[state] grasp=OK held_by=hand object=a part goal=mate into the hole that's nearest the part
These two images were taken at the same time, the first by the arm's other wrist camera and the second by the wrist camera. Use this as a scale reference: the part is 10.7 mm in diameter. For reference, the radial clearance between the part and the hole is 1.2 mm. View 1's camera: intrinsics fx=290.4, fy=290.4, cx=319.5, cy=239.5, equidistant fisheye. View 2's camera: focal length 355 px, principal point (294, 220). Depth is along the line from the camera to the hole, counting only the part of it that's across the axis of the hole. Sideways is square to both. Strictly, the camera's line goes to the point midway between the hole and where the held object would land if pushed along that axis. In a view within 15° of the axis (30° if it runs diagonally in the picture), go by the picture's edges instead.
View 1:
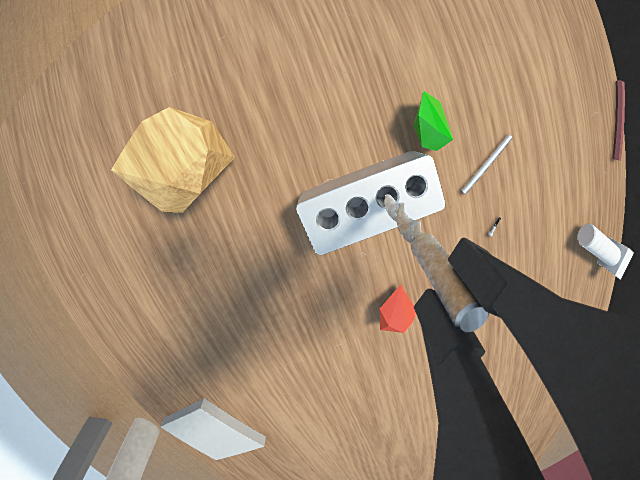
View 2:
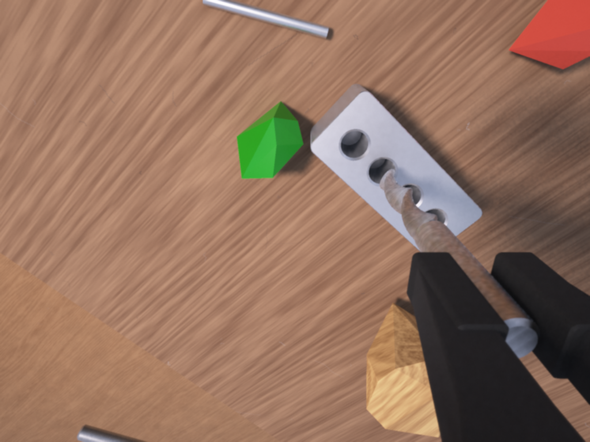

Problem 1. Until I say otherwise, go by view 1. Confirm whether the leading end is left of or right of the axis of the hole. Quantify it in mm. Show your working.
Leading end at (390, 201), hole at (387, 197)
Gap along the axis ≈ 9.9 mm
Pushed straight in, it lands at (387, 197)
Its miss has a component of 0.3 px left
Scale that way ≈ 1.58 px/mm
Offset = 0.3 / 1.58 = 0.2 mm
Answer: 0.2 mm left

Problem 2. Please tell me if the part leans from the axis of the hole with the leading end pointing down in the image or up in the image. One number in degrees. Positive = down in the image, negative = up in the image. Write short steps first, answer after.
Leading end at (390, 201)
50 mm back along its center line: (417, 236)
If it were straight, that would be at (416, 231)
The difference has a component of 5.4 px down in the image
At about 2.24 px/mm, that's 5.4 / 2.24 = 2.4 mm
Its tail end leans asin(2.4 / 50) = 3° that way, so its leading end points up in the image
Answer: -3

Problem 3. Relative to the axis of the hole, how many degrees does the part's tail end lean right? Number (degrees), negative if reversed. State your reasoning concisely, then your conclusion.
Leading end at (390, 201)
50 mm back along its center line: (417, 236)
If it were straight, that would be at (416, 231)
The difference has a component of 1.2 px right
At about 2.21 px/mm, that's 1.2 / 2.21 = 0.5 mm
Its tail end leans asin(0.5 / 50) = 1° that way, so its leading end points left
Answer: 1
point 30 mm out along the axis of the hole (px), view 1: (399, 210)
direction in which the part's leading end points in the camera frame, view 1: [0.00, -0.41, 0.91]
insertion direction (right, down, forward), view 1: [0.01, -0.37, 0.93]
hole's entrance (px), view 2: (382, 172)
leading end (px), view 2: (387, 178)
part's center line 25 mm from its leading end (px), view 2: (401, 197)
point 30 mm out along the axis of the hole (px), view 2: (395, 195)
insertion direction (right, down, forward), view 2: [0.04, -0.44, 0.90]
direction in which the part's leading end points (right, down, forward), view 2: [0.00, -0.41, 0.91]
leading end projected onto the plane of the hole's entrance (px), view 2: (383, 172)
